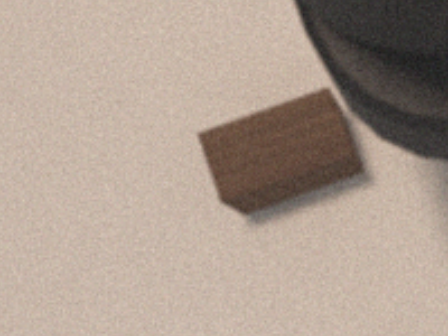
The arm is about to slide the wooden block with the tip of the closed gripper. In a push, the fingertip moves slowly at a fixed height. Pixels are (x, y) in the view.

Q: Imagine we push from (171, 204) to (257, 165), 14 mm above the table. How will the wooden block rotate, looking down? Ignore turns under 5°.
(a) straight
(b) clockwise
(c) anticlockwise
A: a
